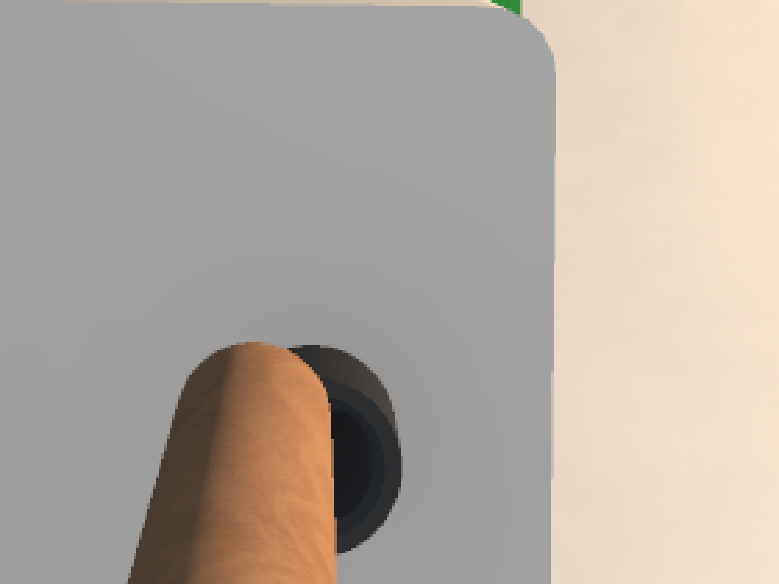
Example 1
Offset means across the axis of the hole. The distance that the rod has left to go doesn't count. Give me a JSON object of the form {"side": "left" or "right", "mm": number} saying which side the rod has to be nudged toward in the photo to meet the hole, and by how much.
{"side": "right", "mm": 6}
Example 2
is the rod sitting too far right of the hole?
no
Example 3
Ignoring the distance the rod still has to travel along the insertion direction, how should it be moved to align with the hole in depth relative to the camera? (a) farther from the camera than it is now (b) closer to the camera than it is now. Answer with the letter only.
a
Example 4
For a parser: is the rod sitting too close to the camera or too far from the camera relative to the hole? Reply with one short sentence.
It is too close to the camera.
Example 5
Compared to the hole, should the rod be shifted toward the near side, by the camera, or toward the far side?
Toward the far side, 17 mm.
